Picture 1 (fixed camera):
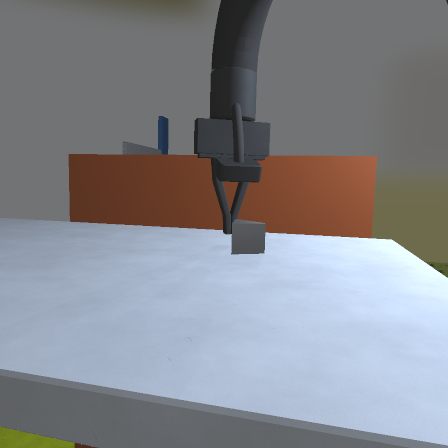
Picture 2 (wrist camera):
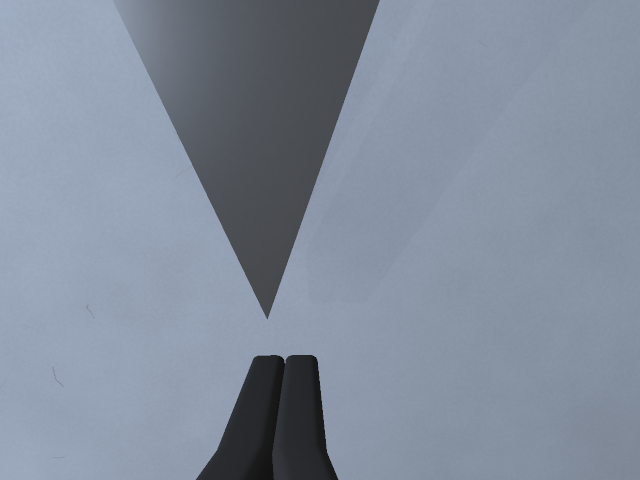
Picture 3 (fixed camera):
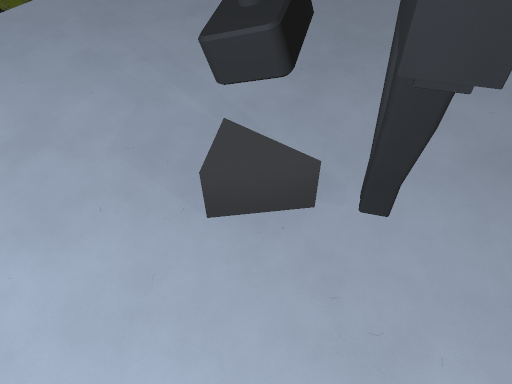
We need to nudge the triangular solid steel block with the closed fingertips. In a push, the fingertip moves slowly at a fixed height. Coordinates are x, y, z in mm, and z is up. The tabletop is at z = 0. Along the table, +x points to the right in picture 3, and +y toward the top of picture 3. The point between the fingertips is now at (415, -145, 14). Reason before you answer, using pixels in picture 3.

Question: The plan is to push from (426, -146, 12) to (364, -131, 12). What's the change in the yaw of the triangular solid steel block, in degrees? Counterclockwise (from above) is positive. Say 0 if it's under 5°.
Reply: Center of mass: (248, 173)
Path: (392, 207) to (283, 188)
Looking along the push, its line passes 1 mm right of the center of mass.
That leaves almost no lever to turn it.
Answer: 0
